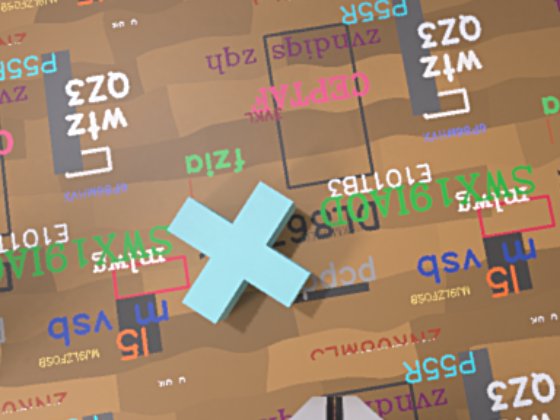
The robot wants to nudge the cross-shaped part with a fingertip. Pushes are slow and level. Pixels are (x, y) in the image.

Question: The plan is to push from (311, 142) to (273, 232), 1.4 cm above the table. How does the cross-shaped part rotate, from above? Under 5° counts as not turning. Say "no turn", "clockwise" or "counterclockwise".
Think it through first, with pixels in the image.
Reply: In the image, it goes mostly down.
The center of mass is at (242, 252).
The push's line passes right of the center of mass.
Pushing down, right of the center of mass, turns it clockwise.
Answer: clockwise
